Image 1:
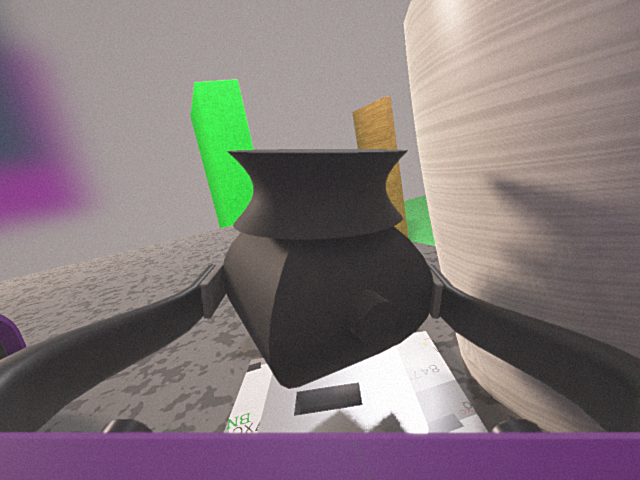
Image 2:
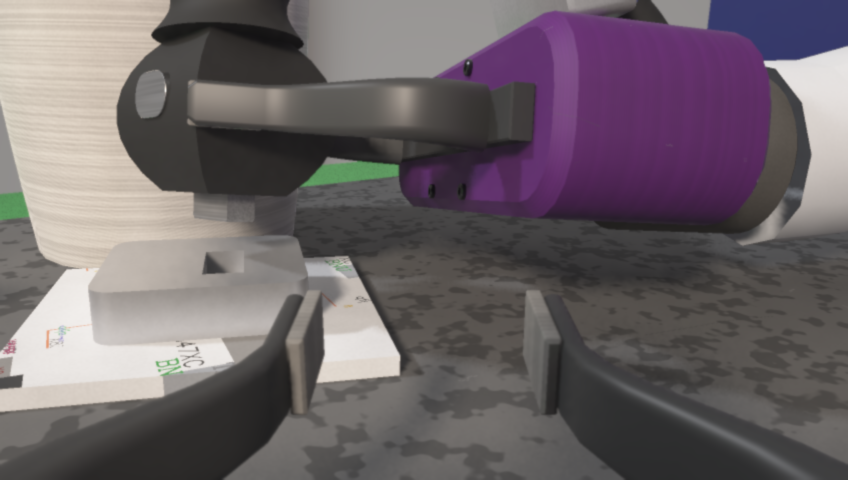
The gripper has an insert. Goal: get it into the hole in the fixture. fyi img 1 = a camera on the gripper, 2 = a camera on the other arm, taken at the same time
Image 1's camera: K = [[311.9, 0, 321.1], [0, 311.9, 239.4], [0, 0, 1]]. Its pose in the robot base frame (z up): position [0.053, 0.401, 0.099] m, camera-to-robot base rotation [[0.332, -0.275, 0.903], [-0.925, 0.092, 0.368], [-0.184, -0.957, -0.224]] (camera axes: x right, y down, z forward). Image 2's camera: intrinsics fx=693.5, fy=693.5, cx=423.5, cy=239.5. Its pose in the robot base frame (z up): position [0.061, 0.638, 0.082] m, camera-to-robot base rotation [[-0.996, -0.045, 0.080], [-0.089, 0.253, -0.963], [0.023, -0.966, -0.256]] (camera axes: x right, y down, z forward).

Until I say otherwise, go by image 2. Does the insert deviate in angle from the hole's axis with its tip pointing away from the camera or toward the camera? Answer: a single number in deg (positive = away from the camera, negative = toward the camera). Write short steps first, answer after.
If it were straight, the insert would be seen about 77° from end-on
It's seen about 87° from end-on
Its rear end leans 87 - 77 = 10° away from the camera, so its tip points toward the camera
Answer: -10
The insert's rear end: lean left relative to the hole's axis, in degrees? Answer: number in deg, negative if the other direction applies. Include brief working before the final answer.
Tip at (222, 220)
50 mm back along its center line: (227, 48)
If it were straight, that would be at (213, 44)
The difference has a component of 14.2 px right
At about 3.66 px/mm, that's 14.2 / 3.66 = 3.9 mm
Its rear end leans asin(3.9 / 50) = 4° that way, so its tip points left
Answer: -4
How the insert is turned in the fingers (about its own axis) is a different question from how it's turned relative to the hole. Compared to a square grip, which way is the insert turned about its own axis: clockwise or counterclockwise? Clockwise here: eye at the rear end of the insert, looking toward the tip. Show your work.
Across its tip, its midline runs from (209, 220) to (235, 220)
Square in the fingers, that would run from (208, 219) to (237, 220)
So it's rolled about 30° counterclockwise
Answer: counterclockwise
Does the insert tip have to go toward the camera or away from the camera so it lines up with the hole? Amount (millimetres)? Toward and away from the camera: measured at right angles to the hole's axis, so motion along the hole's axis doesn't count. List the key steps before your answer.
Image 2: tip at (222, 220), hole at (224, 261)
Image 1: tip at (321, 367), hole at (328, 398)
Let g be the gap along the axis, d the offset away from image 2's camera, and s the offset to the right in image 2
s ≈ 0.3 mm
In image 2 it looks 12.3 mm out along the axis: 0.96 g + 0.28 d = 12.3
In image 1 it looks 0.1 mm across the axis (right is positive): 0.99 d - 0.1 s = 0.1
Solving: g = 12.8 mm, d = 0.1 mm
Answer: 0.1 mm toward
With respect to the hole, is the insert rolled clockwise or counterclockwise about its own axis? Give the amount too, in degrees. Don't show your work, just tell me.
30° counterclockwise
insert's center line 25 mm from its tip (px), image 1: (321, 301)
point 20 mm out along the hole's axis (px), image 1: (317, 348)
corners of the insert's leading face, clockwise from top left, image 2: (194, 218), (219, 218), (252, 222), (226, 221)
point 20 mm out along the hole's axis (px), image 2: (220, 196)
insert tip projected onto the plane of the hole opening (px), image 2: (225, 261)
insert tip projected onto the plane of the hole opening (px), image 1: (328, 398)
